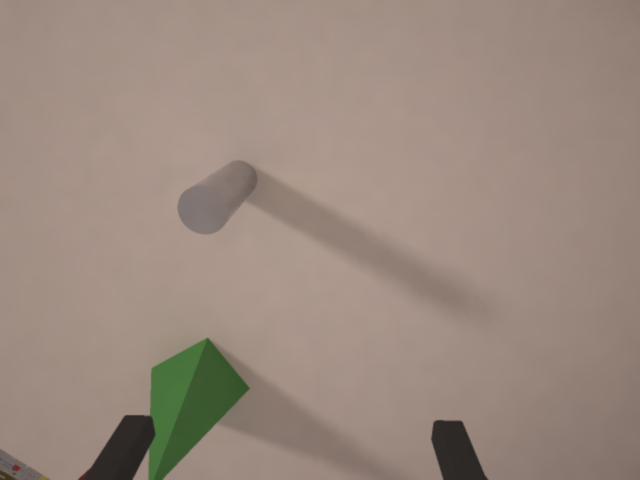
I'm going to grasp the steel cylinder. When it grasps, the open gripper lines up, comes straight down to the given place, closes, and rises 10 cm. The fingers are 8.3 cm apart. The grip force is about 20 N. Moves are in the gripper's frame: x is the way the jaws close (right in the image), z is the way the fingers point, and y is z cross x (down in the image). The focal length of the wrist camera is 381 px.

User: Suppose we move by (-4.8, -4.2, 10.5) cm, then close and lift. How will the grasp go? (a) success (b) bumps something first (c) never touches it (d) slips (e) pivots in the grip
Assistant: a
